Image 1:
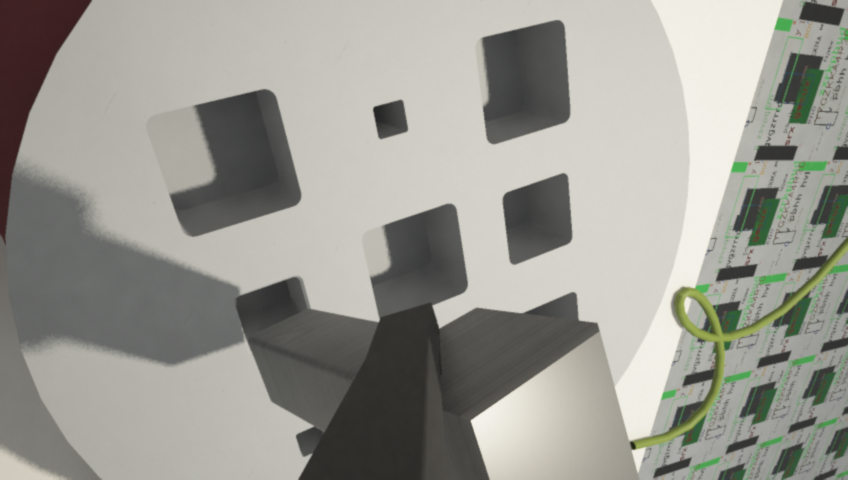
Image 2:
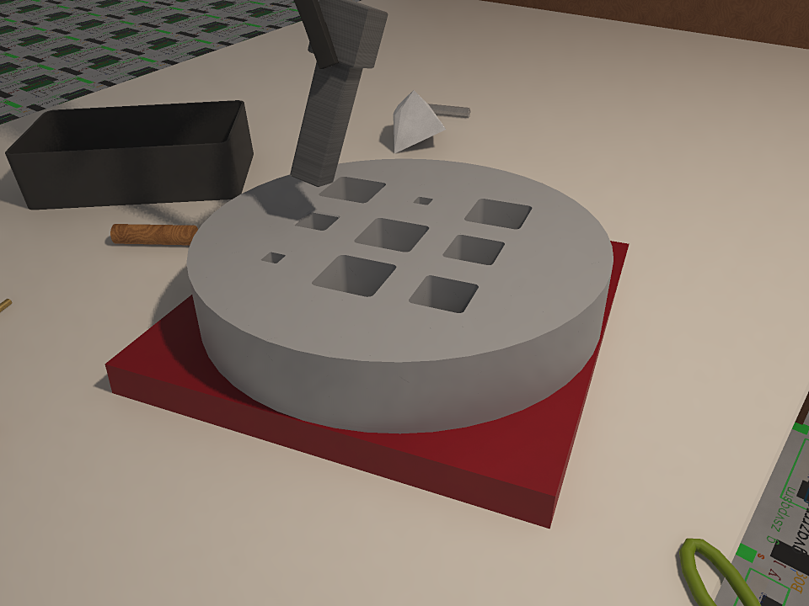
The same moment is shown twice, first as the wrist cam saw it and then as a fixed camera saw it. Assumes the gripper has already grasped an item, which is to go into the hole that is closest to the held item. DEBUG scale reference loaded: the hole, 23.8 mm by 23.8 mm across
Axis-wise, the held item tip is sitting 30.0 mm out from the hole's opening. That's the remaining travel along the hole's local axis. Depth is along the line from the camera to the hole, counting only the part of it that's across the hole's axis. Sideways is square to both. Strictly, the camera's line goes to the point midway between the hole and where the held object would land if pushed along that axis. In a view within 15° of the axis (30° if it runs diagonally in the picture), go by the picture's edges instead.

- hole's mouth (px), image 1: (275, 316)
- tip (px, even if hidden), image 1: (291, 354)
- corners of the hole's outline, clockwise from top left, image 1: (233, 299), (299, 276), (314, 332), (252, 356)
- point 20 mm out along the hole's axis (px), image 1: (289, 340)
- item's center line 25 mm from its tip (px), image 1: (325, 367)
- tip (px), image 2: (311, 179)
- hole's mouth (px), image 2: (316, 220)
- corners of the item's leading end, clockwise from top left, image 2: (290, 176), (305, 172), (331, 183), (317, 187)
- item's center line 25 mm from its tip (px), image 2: (320, 144)
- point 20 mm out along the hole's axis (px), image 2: (314, 194)
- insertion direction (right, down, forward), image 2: [0.01, 0.84, 0.55]
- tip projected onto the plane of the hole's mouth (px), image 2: (315, 219)
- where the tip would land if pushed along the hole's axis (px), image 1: (270, 316)
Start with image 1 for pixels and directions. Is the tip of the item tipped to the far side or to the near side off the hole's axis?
far side
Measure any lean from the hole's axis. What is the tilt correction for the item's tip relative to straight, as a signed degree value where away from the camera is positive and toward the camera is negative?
-12°
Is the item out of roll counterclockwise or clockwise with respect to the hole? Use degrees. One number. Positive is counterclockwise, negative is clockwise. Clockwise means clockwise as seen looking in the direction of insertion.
0
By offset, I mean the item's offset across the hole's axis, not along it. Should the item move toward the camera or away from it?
away
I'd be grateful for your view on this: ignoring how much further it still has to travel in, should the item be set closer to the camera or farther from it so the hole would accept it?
farther
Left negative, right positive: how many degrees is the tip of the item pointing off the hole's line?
-15°
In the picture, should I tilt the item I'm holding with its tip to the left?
No
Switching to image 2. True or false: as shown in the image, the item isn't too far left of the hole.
False
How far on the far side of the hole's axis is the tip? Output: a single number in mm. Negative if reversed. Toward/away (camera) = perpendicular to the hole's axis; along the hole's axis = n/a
2
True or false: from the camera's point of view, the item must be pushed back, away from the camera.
False
